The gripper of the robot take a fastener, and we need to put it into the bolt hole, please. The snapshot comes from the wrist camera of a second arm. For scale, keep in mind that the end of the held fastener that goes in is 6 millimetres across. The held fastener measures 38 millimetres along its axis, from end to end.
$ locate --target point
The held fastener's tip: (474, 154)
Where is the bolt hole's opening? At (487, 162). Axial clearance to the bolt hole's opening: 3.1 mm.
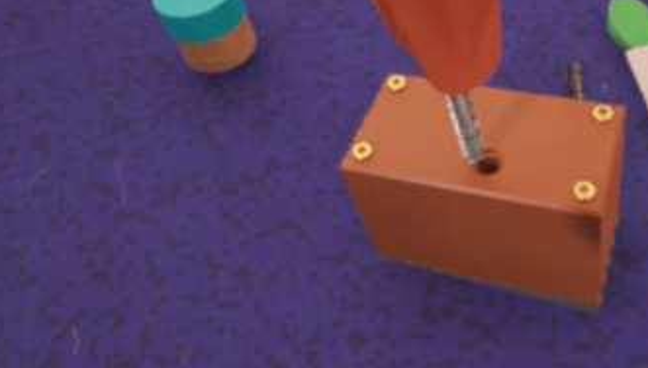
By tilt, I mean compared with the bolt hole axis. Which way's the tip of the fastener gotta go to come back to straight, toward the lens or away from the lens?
Away

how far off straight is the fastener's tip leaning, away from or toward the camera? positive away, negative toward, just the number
-5.9°

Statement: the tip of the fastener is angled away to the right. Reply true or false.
true

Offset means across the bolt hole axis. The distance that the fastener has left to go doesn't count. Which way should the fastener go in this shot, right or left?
It should go right.

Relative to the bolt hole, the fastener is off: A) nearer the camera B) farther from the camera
B

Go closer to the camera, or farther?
Closer.
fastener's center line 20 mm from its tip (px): (458, 99)
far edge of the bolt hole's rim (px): (485, 153)
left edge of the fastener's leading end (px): (463, 156)
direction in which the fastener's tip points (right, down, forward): [0.19, 0.71, 0.68]
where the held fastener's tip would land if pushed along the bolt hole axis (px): (475, 161)
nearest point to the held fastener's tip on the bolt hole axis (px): (486, 155)
